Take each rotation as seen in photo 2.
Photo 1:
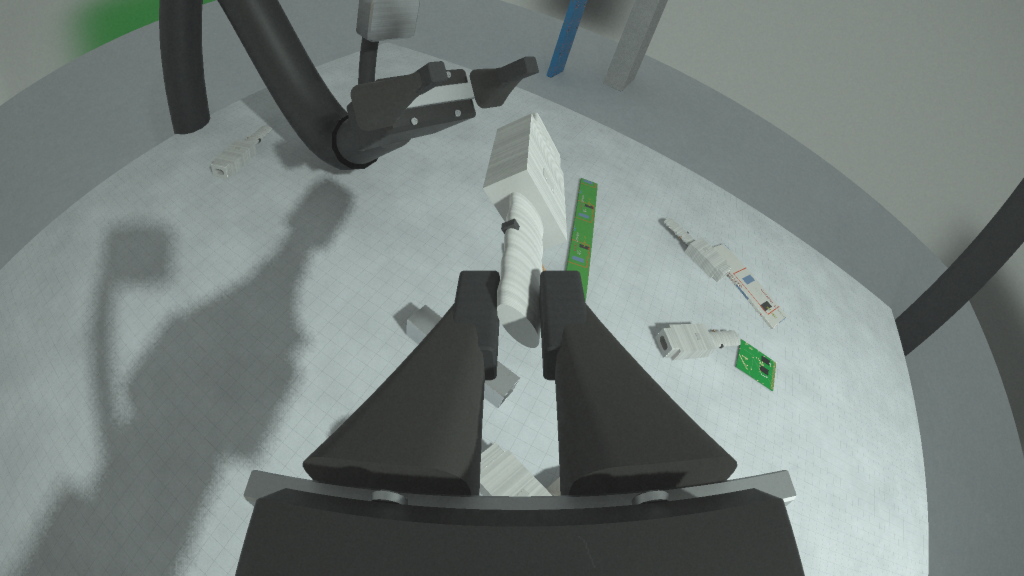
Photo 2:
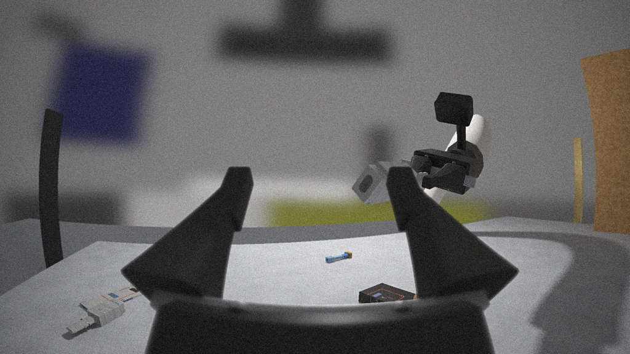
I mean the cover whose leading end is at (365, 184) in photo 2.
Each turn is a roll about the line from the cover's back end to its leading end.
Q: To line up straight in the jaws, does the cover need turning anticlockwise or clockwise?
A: anticlockwise
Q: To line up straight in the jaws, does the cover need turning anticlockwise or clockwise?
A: anticlockwise
